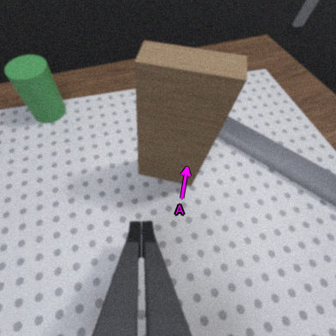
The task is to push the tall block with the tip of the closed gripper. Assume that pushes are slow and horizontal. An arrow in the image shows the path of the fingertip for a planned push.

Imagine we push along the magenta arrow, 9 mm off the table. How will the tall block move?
It slides, and turns counterclockwise by about 35° (seen from above).

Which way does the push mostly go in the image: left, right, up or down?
up

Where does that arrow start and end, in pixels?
From (182, 197) to (186, 168)
